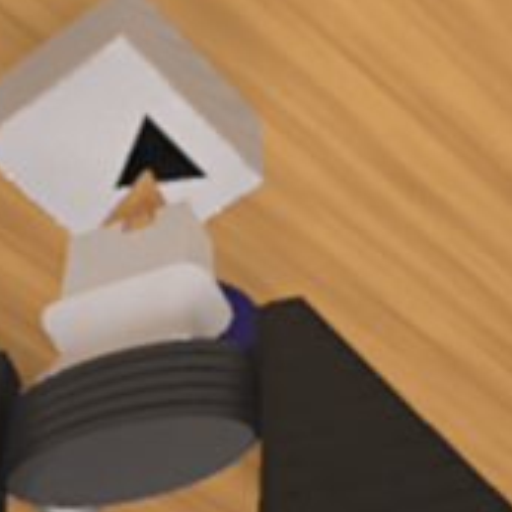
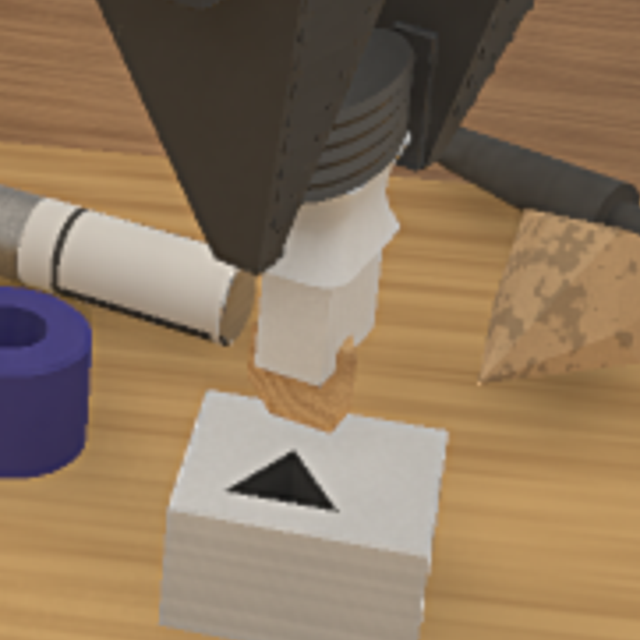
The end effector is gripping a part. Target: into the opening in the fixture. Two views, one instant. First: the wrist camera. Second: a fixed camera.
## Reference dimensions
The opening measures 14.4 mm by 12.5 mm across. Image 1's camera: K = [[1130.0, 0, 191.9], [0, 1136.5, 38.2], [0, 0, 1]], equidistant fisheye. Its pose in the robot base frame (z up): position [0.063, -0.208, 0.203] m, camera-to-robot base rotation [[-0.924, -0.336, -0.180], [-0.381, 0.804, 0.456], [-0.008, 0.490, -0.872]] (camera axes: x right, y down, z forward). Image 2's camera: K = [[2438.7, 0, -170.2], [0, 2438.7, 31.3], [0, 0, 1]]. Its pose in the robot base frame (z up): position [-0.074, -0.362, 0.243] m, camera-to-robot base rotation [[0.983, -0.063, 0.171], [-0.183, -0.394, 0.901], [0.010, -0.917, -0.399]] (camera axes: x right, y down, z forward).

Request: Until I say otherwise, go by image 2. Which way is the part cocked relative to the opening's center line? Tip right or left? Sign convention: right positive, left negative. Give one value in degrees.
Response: 0
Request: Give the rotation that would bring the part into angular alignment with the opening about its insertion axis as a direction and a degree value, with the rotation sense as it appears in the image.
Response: anticlockwise 16 deg
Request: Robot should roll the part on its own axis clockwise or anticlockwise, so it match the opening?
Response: anticlockwise
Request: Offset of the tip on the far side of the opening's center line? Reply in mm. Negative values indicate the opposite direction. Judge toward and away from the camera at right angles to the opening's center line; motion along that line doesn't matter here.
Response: -0.2
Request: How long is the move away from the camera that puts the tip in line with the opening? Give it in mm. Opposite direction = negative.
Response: 0.2
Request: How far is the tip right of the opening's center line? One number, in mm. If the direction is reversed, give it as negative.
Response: 1.9
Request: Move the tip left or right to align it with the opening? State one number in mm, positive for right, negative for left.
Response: -1.9
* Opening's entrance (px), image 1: (156, 160)
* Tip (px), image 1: (144, 196)
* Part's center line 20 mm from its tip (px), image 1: (137, 294)
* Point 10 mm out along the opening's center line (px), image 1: (153, 202)
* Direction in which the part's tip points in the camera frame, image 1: [0.01, -0.49, 0.87]
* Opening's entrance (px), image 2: (285, 483)
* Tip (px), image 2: (307, 415)
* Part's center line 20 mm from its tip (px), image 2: (322, 274)
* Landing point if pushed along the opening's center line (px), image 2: (300, 486)
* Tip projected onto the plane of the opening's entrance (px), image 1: (147, 152)
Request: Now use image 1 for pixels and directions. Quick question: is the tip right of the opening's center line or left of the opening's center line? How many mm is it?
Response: 1.3 mm left
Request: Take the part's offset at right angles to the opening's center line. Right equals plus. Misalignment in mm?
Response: -1.3 mm
